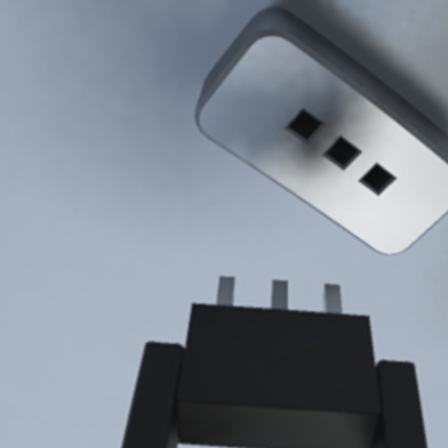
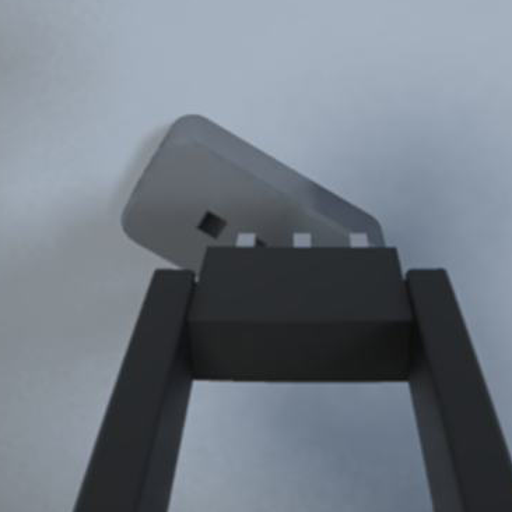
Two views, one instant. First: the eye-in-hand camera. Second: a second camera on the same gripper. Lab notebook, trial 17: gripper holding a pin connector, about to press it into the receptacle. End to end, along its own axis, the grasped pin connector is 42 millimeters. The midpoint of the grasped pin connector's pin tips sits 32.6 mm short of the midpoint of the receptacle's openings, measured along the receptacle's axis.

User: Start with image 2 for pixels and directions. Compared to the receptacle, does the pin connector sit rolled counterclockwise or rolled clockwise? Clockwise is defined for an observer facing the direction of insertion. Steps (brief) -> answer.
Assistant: Across its tip, its midline runs from (238, 240) to (366, 241)
Matched to the receptacle, that would run from (247, 209) to (355, 271)
So it's rolled about 33° counterclockwise
So: Counterclockwise
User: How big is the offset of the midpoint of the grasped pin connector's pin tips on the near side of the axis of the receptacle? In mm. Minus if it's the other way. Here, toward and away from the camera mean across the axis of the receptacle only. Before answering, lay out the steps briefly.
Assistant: Image 2: tip at (302, 241), receptacle at (250, 248)
Image 1: tip at (279, 286), receptacle at (342, 153)
Let g be the gap along the axis, d the offset away from image 2's camera, and s the offset to the right in image 2
s ≈ 12.2 mm
In image 2 it looks -3.0 mm out along the axis: 0.47 g + 0.88 d - 0.06 s = -3.0
In image 1 it looks 28.4 mm out along the axis: 0.46 g - 0.85 d - 0.28 s = 28.4
Solving: g = 32.4 mm, d = -19.9 mm
So: 19.9
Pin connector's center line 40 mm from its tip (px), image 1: (277, 420)
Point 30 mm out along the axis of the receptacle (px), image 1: (349, 215)
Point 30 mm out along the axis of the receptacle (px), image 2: (243, 308)
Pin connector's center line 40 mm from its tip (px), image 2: (299, 345)
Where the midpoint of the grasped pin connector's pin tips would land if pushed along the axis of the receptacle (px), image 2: (302, 183)
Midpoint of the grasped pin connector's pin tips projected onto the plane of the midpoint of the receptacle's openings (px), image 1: (282, 211)
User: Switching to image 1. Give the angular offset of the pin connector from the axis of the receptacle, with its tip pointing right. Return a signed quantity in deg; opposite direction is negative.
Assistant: -1
